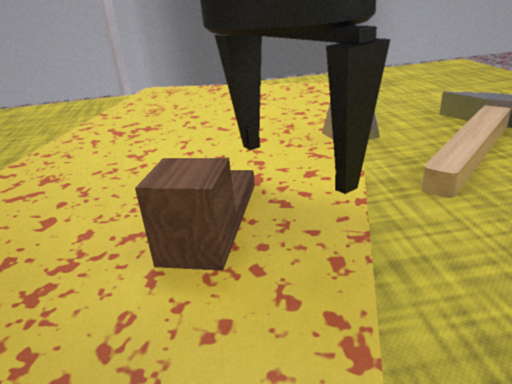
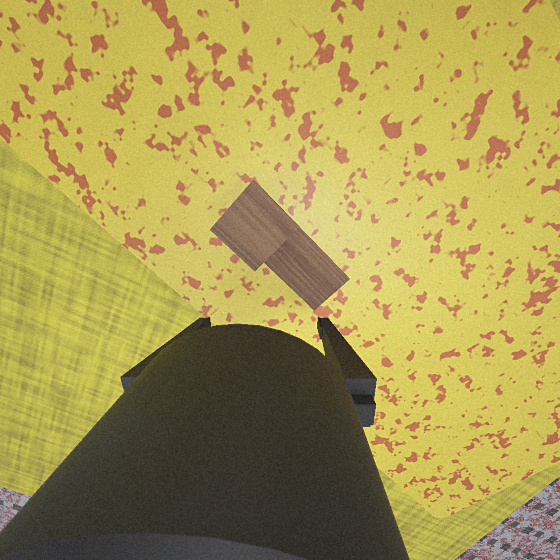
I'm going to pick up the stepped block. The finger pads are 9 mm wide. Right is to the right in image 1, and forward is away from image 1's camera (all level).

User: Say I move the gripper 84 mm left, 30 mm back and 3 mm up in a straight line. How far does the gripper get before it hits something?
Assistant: About 61 mm
